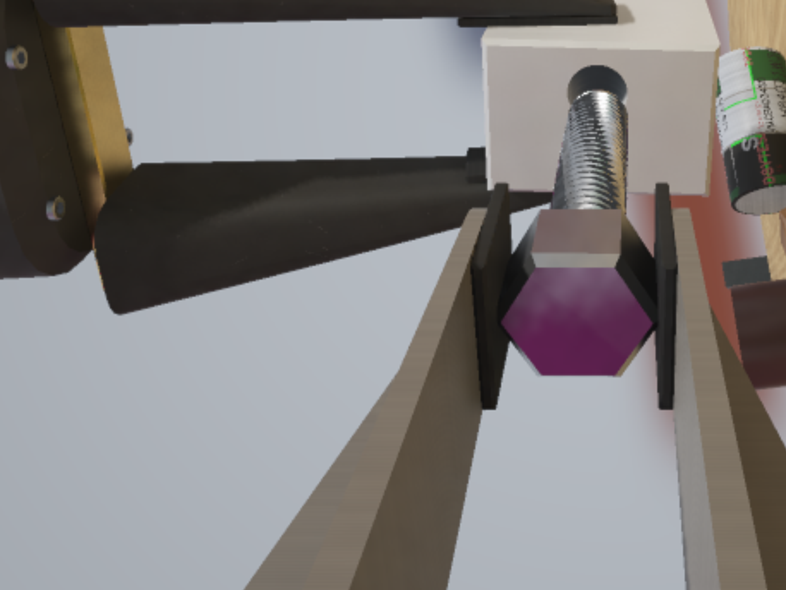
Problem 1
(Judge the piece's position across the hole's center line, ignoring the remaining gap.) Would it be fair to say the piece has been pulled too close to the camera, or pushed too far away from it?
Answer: pulled

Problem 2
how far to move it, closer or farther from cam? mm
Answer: farther, 3.0 mm

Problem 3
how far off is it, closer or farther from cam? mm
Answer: closer, 3.0 mm
